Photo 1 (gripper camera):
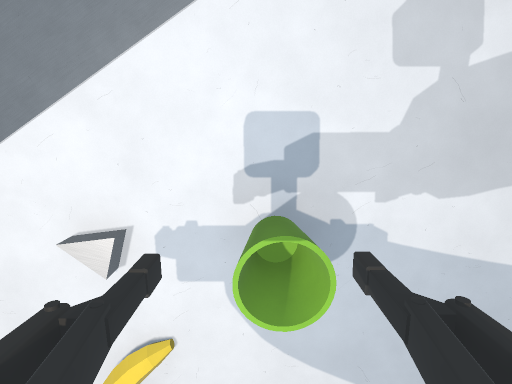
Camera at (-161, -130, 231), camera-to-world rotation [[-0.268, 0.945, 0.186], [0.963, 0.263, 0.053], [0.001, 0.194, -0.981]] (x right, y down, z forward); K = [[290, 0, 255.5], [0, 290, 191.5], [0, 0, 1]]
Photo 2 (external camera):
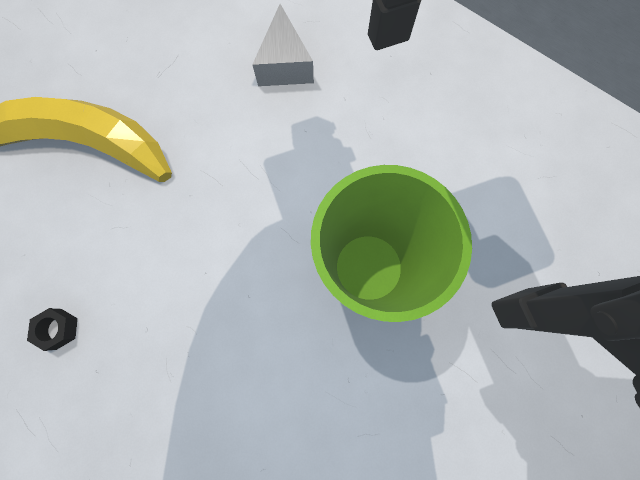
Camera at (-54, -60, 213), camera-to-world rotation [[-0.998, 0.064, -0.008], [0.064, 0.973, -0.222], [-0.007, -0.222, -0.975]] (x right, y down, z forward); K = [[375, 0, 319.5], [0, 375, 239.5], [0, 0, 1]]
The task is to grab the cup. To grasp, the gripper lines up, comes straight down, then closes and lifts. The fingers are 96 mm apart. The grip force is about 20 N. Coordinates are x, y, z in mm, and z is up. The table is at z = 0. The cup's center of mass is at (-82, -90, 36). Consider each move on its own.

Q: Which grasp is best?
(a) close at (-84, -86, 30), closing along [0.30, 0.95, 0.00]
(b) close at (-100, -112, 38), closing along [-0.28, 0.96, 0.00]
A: (a)

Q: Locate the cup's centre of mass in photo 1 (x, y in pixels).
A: (279, 258)

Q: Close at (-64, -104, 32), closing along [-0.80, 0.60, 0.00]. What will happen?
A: A finger hits the cup on the way in.

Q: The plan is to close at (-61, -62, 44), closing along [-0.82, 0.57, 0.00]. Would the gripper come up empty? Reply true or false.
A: true

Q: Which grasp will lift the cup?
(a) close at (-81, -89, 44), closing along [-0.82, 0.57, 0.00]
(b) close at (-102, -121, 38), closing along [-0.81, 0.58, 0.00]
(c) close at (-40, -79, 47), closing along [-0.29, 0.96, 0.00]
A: (a)

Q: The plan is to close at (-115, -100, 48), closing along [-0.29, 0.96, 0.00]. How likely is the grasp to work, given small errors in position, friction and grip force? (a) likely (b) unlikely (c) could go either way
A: b
